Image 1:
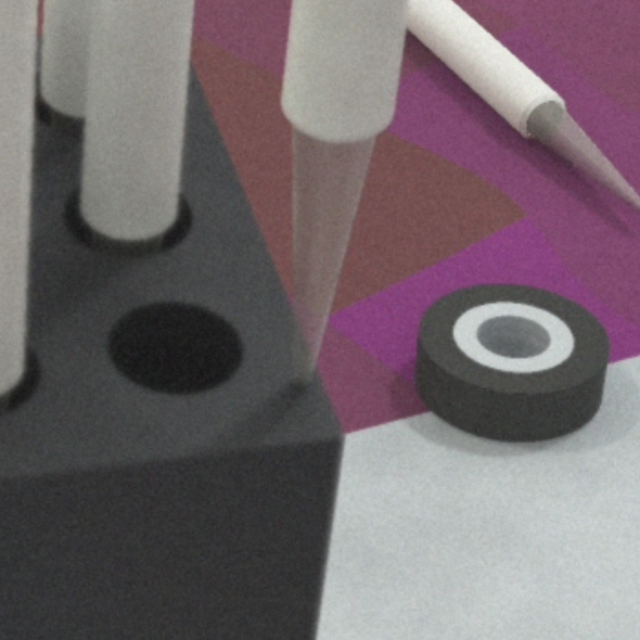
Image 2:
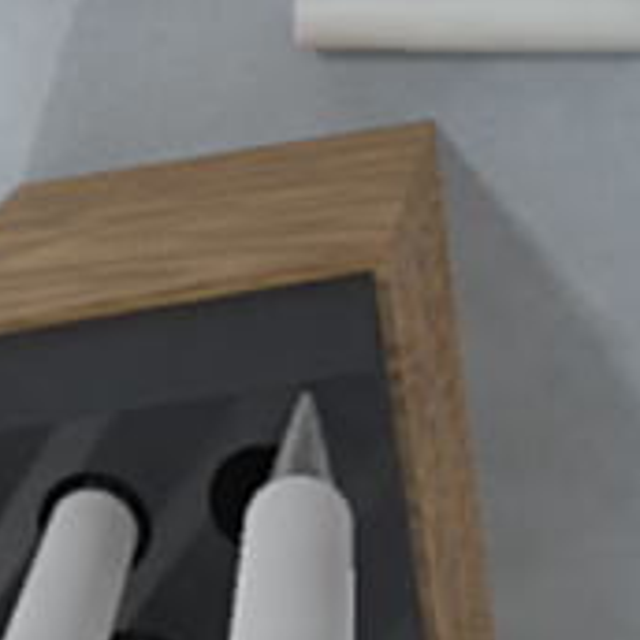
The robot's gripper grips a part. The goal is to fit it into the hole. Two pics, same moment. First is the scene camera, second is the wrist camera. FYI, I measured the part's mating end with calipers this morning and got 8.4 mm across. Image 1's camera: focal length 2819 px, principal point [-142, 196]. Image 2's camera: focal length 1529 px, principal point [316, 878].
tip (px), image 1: [302, 379]
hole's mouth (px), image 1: [175, 347]
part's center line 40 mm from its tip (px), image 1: [340, 79]
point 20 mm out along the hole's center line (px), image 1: [187, 204]
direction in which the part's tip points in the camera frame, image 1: [0.01, 0.76, 0.65]
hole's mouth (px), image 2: [265, 500]
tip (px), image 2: [306, 399]
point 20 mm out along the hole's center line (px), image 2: [257, 570]
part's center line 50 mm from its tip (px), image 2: [295, 585]
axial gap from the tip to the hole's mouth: 0.3 mm
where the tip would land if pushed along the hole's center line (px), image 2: [306, 398]
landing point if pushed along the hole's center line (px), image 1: [301, 381]
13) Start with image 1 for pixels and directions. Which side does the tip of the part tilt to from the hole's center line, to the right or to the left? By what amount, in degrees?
0 deg
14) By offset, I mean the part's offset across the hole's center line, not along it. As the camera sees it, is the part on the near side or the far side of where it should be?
the near side
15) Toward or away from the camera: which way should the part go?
Away from the camera
